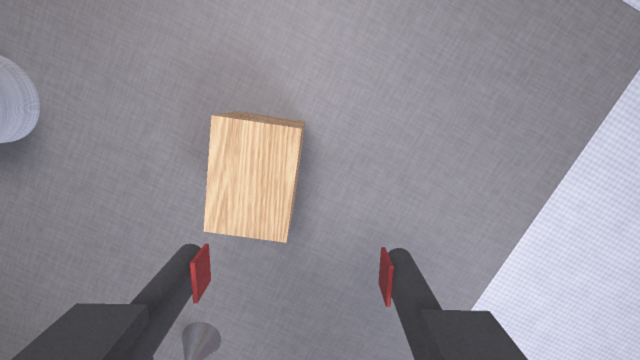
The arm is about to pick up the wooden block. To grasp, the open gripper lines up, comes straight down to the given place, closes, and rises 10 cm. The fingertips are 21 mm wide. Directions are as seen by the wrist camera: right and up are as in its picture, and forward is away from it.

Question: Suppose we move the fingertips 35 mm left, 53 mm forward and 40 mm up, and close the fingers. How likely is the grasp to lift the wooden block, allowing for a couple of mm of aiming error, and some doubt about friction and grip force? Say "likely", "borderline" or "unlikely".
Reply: unlikely

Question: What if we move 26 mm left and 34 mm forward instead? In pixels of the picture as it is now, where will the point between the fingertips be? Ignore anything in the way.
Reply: (257, 249)

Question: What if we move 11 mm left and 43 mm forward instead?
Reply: (282, 246)
